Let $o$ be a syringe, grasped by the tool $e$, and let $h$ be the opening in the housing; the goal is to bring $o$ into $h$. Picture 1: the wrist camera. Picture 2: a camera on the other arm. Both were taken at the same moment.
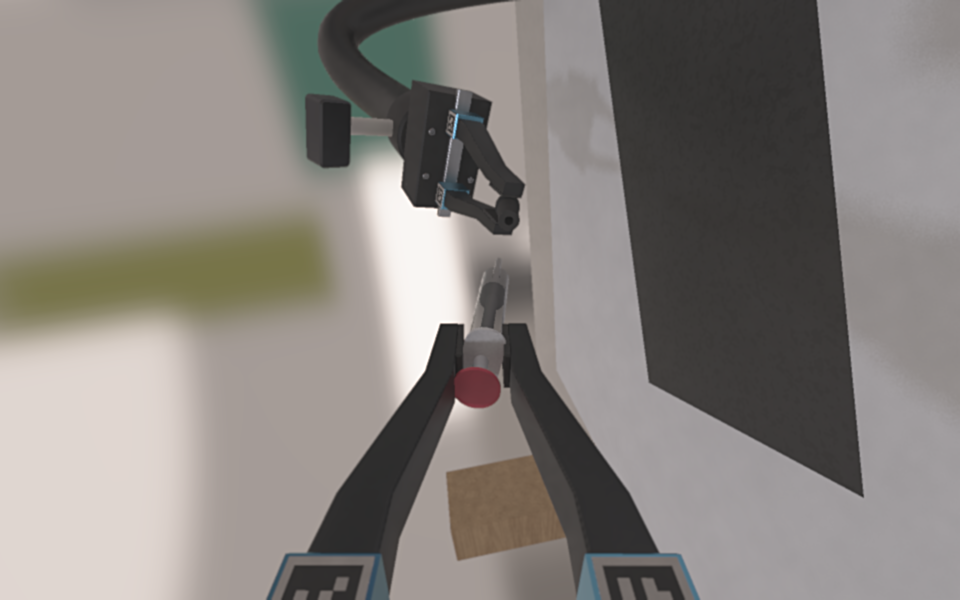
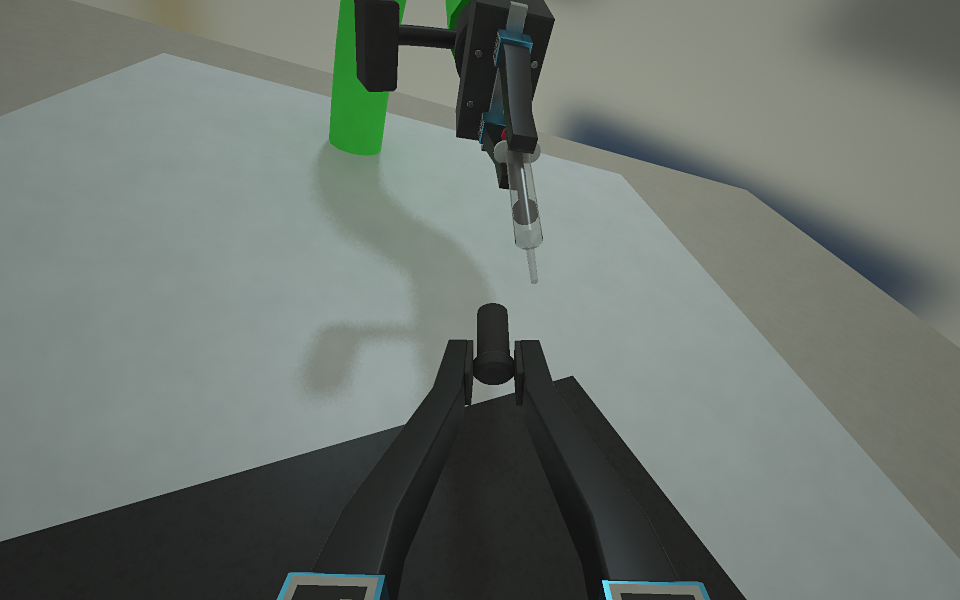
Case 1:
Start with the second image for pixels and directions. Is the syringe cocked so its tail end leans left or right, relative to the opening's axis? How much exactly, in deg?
left, 1°
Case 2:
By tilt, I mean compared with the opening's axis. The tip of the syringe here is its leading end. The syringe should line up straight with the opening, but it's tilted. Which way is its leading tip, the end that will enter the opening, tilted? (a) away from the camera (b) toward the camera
a
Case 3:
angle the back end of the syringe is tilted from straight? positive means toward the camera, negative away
+5°
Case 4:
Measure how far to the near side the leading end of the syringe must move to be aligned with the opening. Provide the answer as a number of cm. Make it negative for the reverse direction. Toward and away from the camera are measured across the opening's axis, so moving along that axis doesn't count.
-0.01
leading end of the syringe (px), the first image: (498, 260)
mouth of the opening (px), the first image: (508, 220)
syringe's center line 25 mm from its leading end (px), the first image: (495, 279)
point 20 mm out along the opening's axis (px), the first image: (510, 233)
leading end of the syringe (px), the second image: (534, 281)
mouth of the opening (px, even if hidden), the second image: (492, 312)
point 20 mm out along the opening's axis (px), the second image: (491, 276)
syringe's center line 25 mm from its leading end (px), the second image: (528, 239)
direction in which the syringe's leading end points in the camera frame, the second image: [0.03, 0.81, -0.59]
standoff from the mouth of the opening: 1.48 cm
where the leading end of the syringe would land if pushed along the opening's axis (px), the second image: (537, 308)
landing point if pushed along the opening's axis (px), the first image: (498, 249)
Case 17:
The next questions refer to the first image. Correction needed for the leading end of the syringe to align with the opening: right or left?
right
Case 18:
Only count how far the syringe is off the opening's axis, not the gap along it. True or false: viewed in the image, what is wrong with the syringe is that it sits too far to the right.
False
